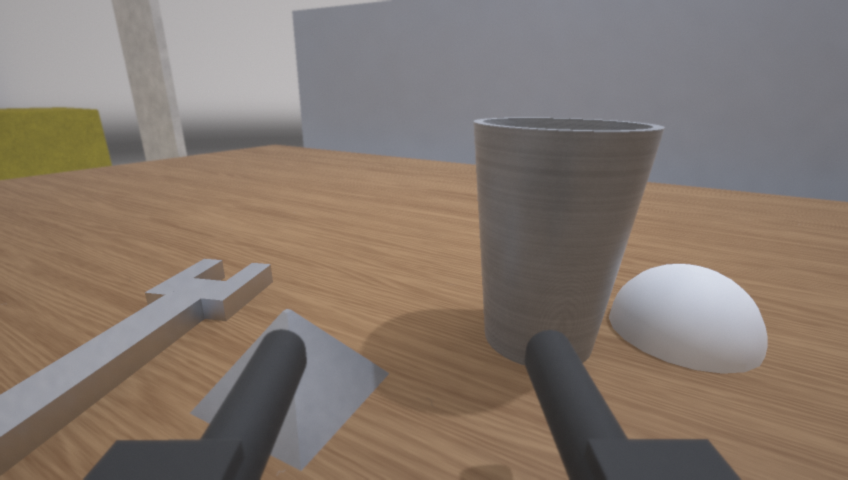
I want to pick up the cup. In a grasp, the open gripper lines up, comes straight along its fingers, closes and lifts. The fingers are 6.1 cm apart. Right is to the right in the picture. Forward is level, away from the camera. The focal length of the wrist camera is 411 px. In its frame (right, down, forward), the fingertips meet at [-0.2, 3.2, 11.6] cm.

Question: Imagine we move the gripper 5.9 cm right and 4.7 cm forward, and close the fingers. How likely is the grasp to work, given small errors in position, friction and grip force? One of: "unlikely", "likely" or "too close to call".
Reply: unlikely
